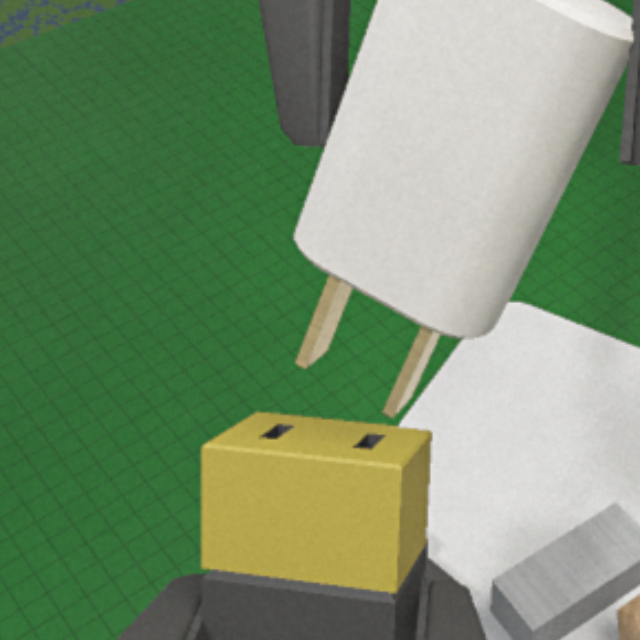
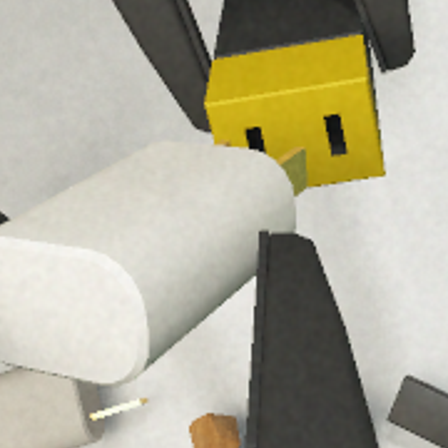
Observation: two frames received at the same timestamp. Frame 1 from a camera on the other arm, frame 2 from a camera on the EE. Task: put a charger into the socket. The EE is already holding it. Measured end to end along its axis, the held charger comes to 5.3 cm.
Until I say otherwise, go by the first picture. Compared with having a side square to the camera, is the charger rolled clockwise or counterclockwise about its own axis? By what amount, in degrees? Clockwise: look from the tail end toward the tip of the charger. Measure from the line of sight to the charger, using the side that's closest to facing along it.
12 degrees clockwise
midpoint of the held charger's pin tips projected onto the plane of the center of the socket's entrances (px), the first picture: (351, 442)
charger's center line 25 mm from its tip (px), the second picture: (178, 221)
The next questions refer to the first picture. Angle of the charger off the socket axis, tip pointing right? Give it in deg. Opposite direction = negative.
-18
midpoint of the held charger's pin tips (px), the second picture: (265, 162)
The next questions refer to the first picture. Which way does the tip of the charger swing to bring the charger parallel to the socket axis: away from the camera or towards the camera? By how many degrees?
21 degrees towards
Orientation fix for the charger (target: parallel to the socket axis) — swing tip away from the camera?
no
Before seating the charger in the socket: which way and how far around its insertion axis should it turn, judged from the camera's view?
counterclockwise 4°
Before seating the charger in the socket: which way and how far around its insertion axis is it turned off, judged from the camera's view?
clockwise 4°
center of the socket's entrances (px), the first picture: (323, 436)
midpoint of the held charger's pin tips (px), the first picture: (353, 382)
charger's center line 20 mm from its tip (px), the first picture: (409, 250)
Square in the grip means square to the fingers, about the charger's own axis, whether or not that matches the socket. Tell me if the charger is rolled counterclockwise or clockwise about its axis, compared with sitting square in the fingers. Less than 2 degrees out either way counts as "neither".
counterclockwise
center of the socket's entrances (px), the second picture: (296, 141)
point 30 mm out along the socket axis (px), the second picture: (293, 251)
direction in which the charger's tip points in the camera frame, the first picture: [-0.39, 0.78, 0.49]
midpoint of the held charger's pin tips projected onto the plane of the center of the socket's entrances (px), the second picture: (267, 136)
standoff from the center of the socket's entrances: 8.0 mm
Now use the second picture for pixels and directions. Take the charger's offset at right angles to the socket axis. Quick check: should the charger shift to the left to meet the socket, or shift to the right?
It should shift to the right.
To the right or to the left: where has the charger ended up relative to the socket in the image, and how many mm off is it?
To the left, 4.6 mm
